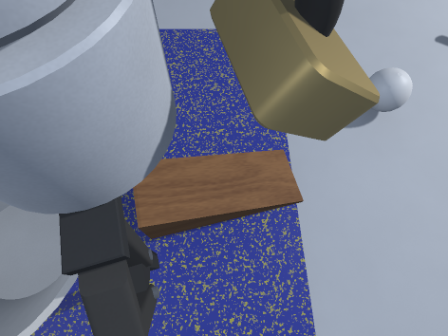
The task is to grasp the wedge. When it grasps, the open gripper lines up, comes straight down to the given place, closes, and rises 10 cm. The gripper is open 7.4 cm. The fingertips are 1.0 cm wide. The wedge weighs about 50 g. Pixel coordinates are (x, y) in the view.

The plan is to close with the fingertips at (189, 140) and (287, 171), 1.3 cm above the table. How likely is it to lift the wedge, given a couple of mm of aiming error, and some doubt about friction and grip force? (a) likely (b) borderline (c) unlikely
c
